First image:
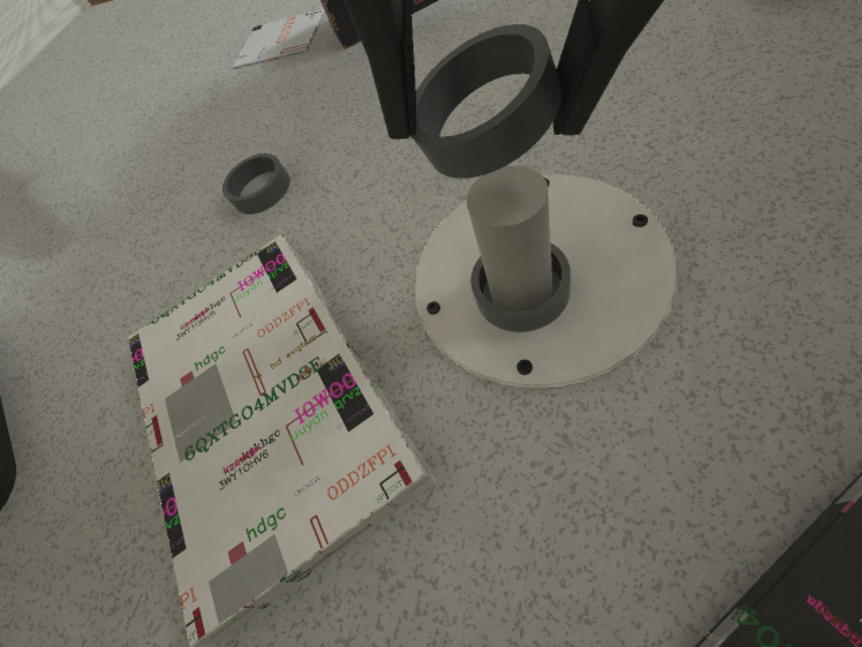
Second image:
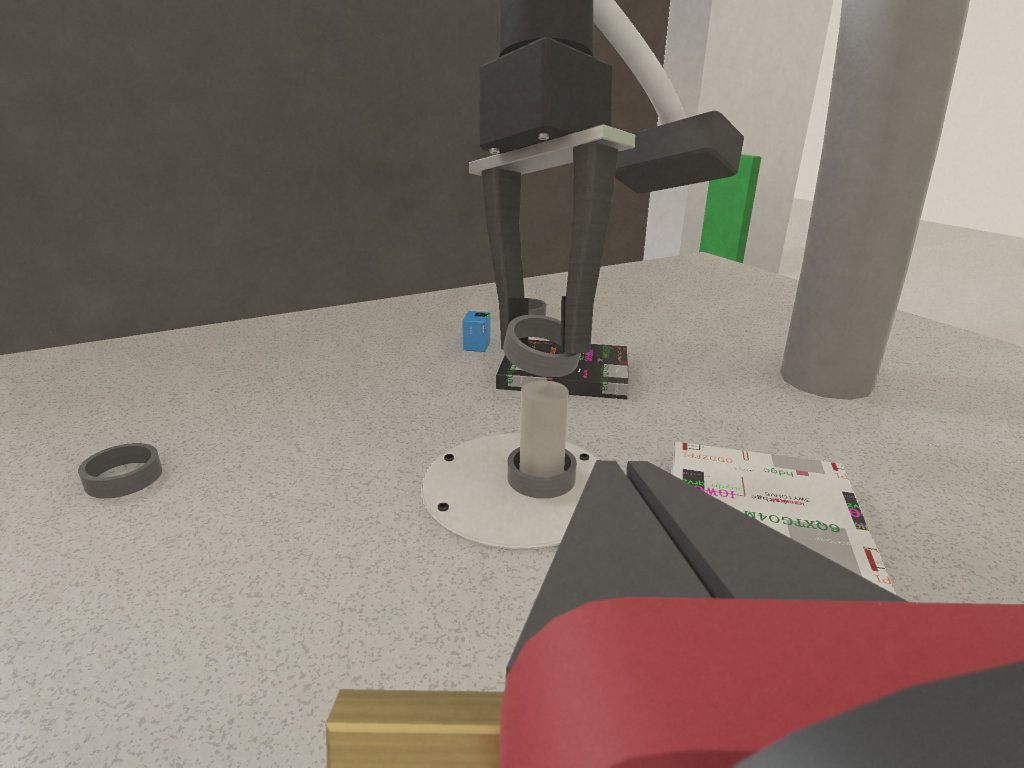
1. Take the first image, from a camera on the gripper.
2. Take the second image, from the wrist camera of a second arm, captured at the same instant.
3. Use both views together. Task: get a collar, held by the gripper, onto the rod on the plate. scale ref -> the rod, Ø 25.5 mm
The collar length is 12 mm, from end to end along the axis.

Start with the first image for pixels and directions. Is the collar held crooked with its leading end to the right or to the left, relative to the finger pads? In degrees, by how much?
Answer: right, 29 degrees

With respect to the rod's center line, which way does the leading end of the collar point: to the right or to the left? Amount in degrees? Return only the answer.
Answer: right, 15 degrees

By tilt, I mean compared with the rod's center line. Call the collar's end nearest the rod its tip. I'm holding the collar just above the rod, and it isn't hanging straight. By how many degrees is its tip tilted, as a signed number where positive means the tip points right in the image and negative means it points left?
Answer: 15°

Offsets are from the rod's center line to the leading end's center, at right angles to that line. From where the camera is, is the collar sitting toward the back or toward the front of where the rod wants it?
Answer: back

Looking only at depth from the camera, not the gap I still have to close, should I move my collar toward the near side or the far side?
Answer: Toward the near side.

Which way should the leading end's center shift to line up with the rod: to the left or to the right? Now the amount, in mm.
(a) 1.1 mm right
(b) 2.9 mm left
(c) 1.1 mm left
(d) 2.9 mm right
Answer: a

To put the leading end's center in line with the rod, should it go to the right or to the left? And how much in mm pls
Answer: right, 1.1 mm

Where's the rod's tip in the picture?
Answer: (506, 194)

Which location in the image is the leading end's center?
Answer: (490, 120)

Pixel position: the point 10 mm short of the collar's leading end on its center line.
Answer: (474, 91)

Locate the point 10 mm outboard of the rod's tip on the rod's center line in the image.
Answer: (502, 170)

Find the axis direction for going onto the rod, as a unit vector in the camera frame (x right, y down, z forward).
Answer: [0.26, 0.47, 0.84]

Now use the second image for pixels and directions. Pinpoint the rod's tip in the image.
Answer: (544, 390)

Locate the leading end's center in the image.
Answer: (540, 354)

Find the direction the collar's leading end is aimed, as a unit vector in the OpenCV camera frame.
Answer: [-0.20, 0.79, 0.57]

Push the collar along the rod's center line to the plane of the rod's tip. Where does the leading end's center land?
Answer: (539, 394)

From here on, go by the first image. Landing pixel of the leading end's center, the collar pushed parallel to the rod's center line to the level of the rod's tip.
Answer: (500, 183)
